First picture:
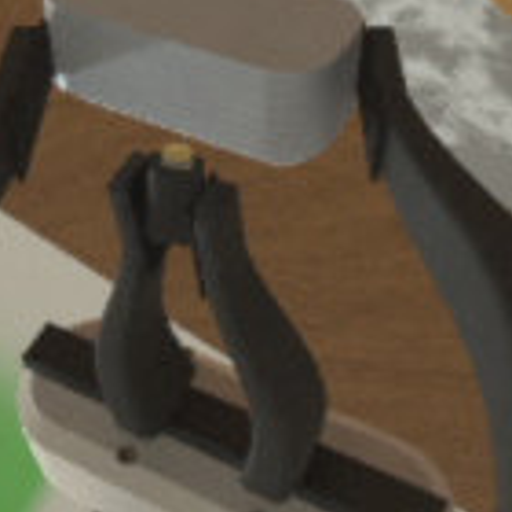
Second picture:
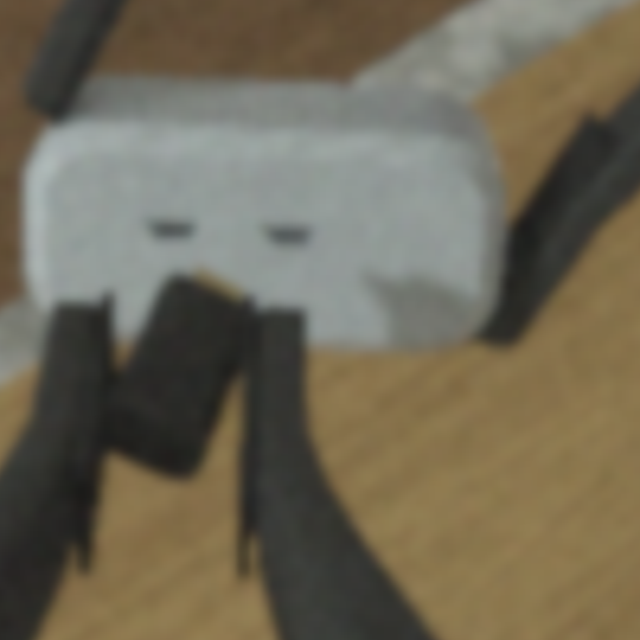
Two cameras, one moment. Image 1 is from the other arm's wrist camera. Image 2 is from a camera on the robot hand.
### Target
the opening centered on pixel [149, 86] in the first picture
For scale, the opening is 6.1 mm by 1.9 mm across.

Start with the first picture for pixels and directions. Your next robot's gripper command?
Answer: Tilt the held part's back end 3° to the right and 13° nearer to the camera, pivoting on its leading end. Turn it 23° anticlockwise, as seen from its back end. Shift the held part 4.6 mm to the left and 2.4 mm further from the camera. Then push it straight in.
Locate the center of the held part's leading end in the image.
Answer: (178, 147)
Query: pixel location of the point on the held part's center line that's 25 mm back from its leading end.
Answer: (173, 232)
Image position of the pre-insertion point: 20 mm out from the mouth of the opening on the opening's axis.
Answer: (152, 181)
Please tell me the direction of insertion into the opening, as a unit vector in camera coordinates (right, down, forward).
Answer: [0.02, -0.85, -0.53]
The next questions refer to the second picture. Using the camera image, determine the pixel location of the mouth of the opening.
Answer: (173, 232)
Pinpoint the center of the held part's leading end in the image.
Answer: (218, 282)
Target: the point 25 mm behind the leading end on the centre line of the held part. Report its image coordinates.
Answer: (148, 444)
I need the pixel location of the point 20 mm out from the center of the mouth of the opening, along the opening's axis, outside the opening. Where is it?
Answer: (154, 315)
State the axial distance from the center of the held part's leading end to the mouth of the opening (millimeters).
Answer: 11.0 mm
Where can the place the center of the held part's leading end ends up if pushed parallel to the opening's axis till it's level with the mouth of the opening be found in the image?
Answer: (225, 238)
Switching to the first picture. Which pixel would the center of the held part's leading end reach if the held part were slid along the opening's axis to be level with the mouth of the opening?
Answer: (177, 93)
